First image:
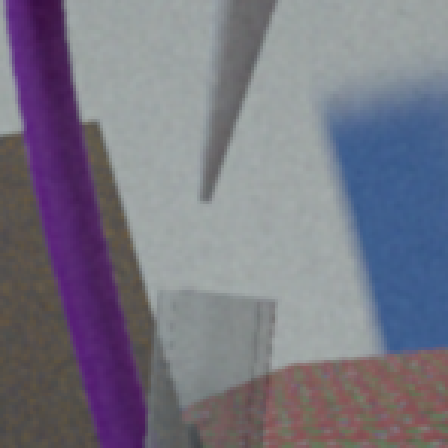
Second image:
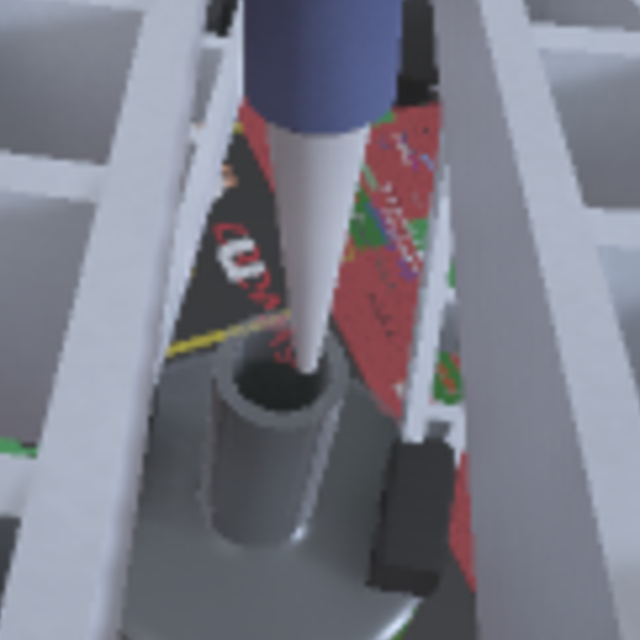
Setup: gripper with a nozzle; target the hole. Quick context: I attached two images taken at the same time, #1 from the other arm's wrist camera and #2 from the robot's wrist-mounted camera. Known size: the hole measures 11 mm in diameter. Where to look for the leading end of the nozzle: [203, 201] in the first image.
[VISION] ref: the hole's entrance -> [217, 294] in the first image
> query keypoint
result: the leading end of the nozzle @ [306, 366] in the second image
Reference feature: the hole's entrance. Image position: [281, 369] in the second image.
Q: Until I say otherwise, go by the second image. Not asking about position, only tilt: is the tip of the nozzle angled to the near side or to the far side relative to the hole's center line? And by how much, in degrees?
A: 13° to the near side
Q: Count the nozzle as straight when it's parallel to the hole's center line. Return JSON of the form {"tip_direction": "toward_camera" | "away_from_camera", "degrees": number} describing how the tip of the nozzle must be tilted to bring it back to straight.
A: {"tip_direction": "away_from_camera", "degrees": 13}
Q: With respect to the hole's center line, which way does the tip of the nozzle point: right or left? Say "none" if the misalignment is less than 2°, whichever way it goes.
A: Right
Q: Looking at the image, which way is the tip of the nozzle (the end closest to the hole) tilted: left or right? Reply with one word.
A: right
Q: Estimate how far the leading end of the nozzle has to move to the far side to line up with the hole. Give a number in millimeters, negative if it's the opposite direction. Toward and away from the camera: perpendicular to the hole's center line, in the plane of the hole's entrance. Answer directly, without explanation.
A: 5.7
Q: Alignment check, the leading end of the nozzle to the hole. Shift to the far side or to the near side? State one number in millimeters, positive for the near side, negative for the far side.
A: -5.7
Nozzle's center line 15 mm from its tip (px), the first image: [225, 90]
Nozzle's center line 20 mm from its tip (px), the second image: [313, 222]
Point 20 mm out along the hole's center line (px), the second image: [299, 275]
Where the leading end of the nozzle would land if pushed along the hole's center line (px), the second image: [295, 417]
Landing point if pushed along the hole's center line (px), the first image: [195, 290]
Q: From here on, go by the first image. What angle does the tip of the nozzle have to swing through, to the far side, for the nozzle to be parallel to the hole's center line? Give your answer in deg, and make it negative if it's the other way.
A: -13
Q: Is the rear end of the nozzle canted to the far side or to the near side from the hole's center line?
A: Near side
